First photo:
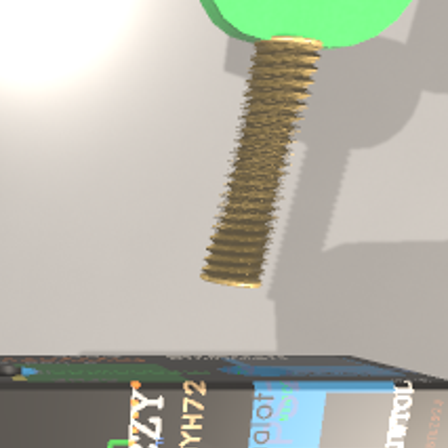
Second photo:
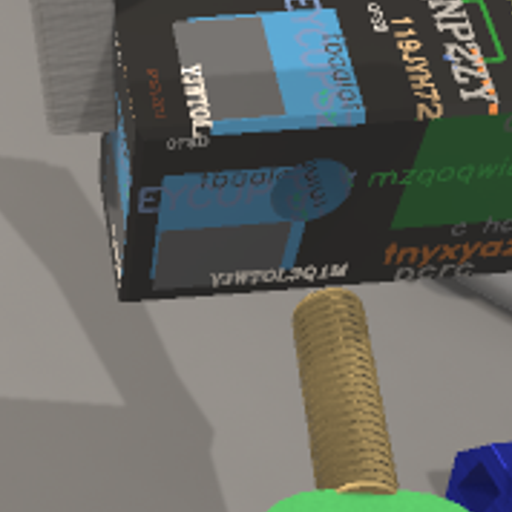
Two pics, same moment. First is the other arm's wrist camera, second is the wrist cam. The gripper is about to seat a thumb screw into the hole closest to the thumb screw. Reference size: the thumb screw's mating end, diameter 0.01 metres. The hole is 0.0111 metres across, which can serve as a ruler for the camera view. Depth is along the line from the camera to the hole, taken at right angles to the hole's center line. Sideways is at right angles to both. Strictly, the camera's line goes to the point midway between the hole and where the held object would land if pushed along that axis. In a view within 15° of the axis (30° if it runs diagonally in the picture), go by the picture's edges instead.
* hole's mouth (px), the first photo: (256, 370)
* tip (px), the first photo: (229, 282)
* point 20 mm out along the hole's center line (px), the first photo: (272, 234)
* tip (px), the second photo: (327, 312)
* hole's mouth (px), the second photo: (310, 191)
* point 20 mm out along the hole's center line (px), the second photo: (340, 305)
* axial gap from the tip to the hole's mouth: 12.8 mm
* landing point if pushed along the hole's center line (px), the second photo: (309, 243)
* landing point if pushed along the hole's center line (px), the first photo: (221, 362)
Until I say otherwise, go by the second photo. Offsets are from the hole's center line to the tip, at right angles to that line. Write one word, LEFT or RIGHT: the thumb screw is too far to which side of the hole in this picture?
LEFT
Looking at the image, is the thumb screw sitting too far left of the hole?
Yes
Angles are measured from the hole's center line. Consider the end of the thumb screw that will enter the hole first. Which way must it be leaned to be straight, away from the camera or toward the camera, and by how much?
Toward the camera, 9°
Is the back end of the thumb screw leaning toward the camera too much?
Yes
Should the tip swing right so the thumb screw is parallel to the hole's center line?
no
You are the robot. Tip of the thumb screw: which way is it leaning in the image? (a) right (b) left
a
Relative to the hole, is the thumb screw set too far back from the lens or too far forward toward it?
Too far back from the lens, 10.1 mm.
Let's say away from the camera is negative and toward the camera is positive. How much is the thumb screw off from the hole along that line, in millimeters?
-10.1 mm
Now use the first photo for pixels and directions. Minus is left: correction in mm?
5.4 mm
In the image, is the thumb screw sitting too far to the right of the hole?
No
